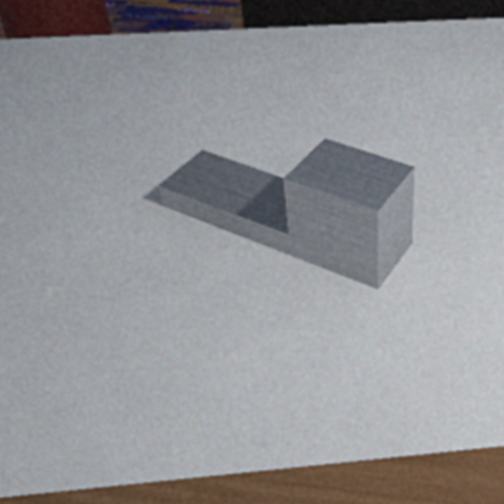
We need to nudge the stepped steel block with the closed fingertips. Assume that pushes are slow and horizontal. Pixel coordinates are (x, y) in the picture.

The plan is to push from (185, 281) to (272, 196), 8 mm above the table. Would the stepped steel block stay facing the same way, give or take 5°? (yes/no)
no
